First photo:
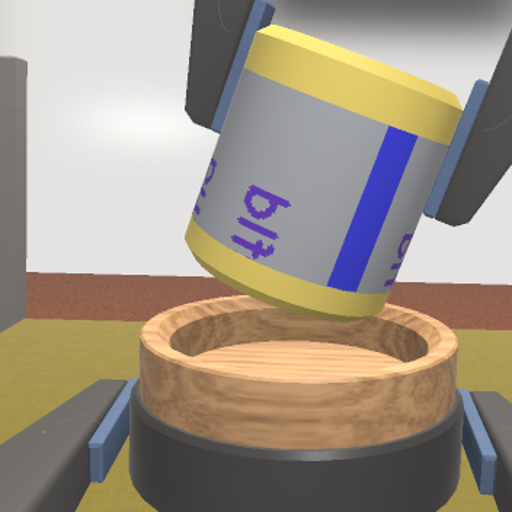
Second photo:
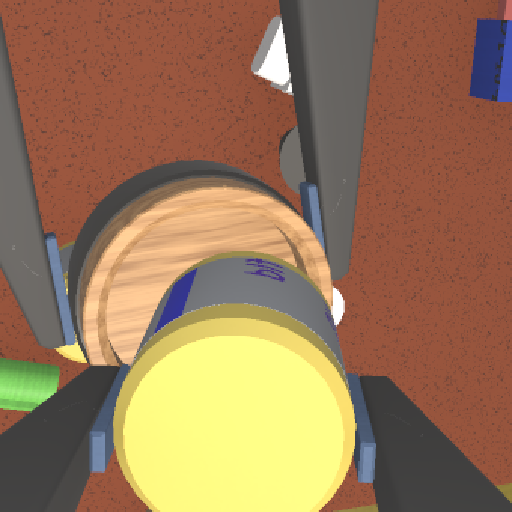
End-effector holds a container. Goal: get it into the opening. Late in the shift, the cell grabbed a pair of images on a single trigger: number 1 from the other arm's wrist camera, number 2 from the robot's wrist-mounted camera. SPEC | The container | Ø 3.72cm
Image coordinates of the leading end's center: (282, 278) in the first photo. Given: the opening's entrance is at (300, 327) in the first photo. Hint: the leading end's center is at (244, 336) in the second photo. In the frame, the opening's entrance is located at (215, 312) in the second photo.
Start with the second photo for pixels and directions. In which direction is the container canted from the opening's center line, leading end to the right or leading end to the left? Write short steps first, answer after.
Leading end at (244, 336)
30 mm back along its center line: (237, 406)
If it were straight, that would be at (296, 407)
The difference has a component of 56.7 px to the left
At about 5.82 px/mm, that's 56.7 / 5.82 = 9.7 mm
Its back end leans asin(9.7 / 30) = 19° that way, so its leading end points to the right
Final answer: right
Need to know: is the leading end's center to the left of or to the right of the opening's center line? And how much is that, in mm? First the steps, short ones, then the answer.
Leading end at (244, 336), opening at (215, 312)
Gap along the axis ≈ 8.1 mm
Pushed straight in, it lands at (233, 321)
Its miss has a component of 18.2 px to the right
Scale that way ≈ 4.59 px/mm
Offset = 18.2 / 4.59 = 4.0 mm
Final answer: 4.0 mm right
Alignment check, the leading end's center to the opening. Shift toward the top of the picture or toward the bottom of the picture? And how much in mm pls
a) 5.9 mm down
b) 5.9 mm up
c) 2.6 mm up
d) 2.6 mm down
c
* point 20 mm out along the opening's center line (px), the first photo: (304, 213)
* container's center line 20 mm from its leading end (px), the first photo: (321, 173)
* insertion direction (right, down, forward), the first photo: [-0.04, 0.99, 0.09]
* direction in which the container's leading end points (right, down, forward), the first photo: [-0.35, 0.92, 0.16]
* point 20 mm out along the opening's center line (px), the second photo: (242, 351)
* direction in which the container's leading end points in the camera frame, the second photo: [0.01, -0.18, 0.98]
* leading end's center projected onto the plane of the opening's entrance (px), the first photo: (280, 322)
